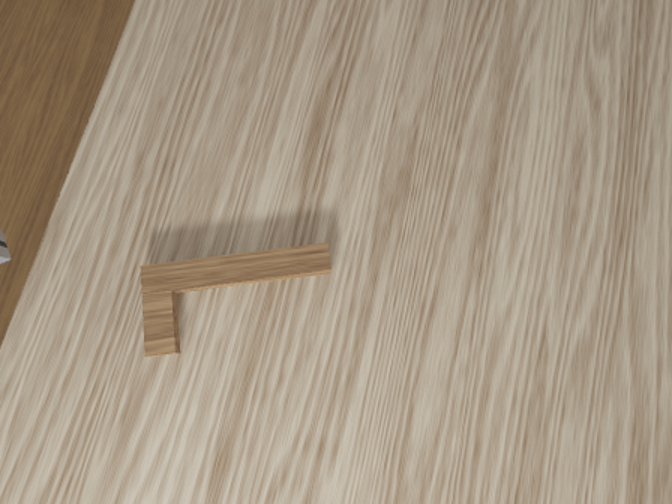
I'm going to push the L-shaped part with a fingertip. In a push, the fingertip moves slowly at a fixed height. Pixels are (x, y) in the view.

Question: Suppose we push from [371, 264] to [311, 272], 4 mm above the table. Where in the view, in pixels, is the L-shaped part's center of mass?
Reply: [219, 282]

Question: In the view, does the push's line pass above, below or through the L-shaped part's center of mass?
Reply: Through it

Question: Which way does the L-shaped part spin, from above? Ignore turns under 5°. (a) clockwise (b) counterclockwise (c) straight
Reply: c
